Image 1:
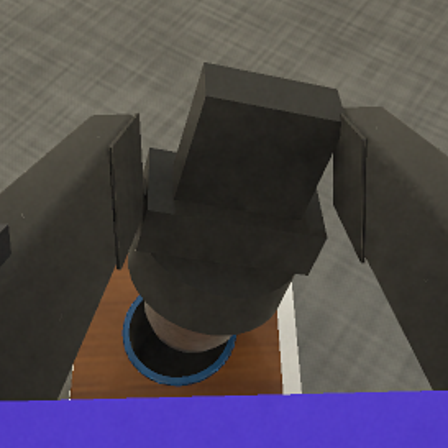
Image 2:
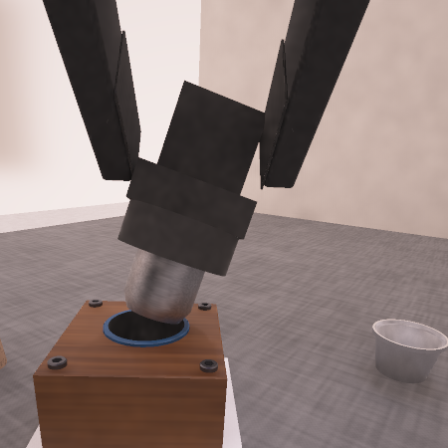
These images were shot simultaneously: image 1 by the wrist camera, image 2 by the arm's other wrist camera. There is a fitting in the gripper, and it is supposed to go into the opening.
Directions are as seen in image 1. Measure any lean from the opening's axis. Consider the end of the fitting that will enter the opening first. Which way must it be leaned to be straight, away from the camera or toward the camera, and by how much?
Away from the camera, 10°

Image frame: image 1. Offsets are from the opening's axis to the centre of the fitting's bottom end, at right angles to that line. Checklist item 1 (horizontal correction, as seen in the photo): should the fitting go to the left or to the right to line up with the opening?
Left

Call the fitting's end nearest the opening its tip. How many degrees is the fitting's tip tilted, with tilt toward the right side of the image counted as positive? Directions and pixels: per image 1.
-19°
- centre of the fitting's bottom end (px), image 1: (187, 321)
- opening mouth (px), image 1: (179, 328)
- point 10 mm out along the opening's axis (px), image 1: (176, 312)
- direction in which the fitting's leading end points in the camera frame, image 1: [-0.27, 0.74, 0.62]
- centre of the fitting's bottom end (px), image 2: (153, 313)
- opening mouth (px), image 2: (146, 323)
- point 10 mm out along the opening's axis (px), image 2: (146, 299)
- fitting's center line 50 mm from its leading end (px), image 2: (196, 185)
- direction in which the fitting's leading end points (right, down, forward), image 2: [-0.33, 0.94, 0.11]
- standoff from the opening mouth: 4.2 mm
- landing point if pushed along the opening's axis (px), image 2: (153, 323)
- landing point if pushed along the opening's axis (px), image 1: (188, 327)

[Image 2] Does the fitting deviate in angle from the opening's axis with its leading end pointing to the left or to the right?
left

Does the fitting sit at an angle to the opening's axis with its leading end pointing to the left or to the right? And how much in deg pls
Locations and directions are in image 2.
left, 19°
